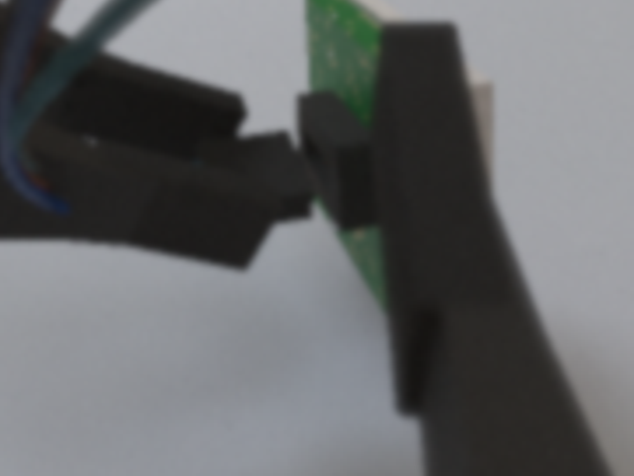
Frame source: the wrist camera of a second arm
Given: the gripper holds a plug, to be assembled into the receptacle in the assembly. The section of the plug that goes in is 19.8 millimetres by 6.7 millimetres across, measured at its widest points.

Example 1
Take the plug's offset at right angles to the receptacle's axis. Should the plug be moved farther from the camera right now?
Yes

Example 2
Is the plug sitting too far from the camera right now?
No

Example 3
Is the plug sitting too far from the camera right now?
No

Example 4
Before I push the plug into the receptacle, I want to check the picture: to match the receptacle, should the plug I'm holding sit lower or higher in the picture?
higher

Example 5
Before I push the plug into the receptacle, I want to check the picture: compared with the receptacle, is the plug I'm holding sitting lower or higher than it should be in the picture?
lower
